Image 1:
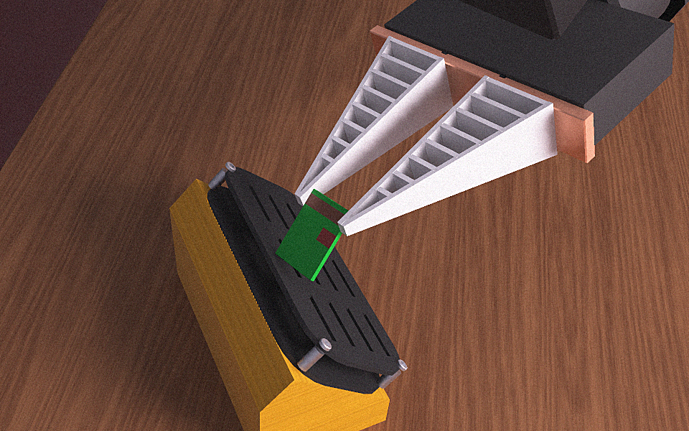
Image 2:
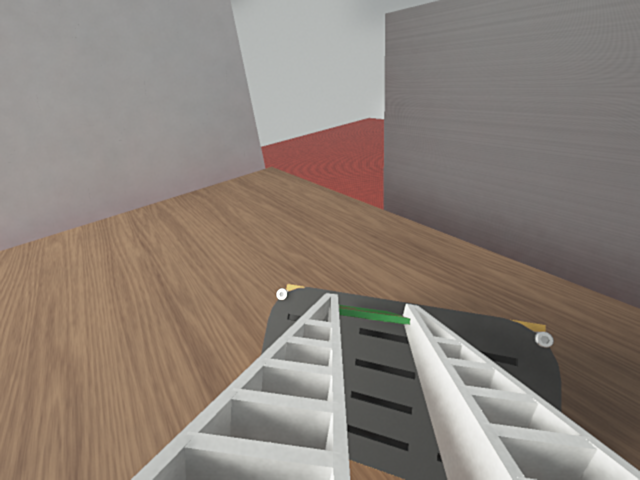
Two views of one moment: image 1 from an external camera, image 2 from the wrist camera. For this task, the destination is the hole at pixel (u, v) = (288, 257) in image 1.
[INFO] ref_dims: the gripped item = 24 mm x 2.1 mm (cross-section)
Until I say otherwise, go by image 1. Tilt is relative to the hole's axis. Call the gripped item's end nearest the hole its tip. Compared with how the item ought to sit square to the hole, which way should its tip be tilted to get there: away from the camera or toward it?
Away from the camera

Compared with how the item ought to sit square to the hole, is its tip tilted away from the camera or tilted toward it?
Toward it

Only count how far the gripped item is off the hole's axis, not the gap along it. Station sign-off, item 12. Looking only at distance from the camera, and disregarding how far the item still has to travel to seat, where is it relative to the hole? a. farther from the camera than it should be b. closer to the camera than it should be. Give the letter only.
b

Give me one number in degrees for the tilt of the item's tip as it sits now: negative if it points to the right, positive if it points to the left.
-14°

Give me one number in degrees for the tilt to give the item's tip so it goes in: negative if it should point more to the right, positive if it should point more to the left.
+14°
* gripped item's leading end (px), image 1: (293, 267)
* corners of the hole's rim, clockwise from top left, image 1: (276, 236), (280, 238), (302, 278), (298, 276)
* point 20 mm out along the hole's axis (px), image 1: (319, 225)
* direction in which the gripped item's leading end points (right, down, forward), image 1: [-0.51, 0.86, 0.05]
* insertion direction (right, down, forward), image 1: [-0.68, 0.68, 0.28]
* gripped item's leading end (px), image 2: (358, 309)
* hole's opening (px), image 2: (388, 336)
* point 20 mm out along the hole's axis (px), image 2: (382, 340)
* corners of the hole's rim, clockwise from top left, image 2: (359, 327), (419, 339), (418, 346), (358, 334)
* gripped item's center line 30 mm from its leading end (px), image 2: (372, 316)
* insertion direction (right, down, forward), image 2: [0.31, 0.24, 0.92]
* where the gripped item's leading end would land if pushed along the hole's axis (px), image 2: (360, 310)
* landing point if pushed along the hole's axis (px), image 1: (287, 273)

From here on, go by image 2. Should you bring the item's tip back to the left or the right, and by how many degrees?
The right, 19°
